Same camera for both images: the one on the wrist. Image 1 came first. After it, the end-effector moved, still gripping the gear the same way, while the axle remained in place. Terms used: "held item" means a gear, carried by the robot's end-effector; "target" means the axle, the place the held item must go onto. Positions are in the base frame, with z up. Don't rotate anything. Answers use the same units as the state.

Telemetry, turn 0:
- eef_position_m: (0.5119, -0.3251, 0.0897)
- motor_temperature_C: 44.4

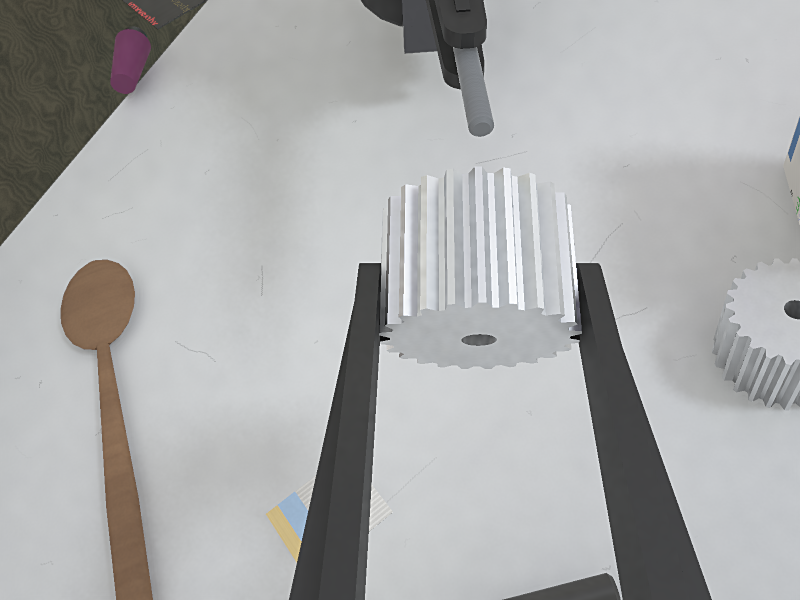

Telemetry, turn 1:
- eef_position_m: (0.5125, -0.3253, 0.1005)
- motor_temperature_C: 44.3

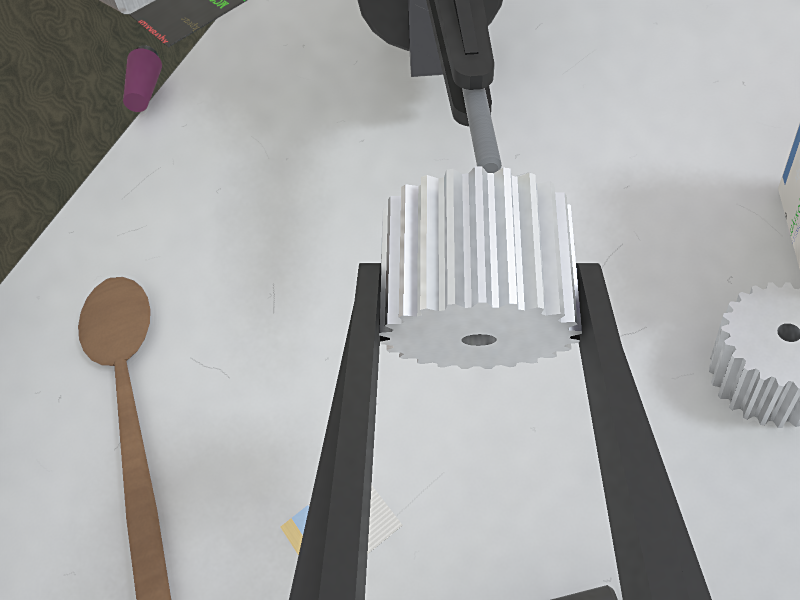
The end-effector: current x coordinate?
0.5125
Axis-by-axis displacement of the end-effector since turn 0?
(0.0006, -0.0002, 0.0108)
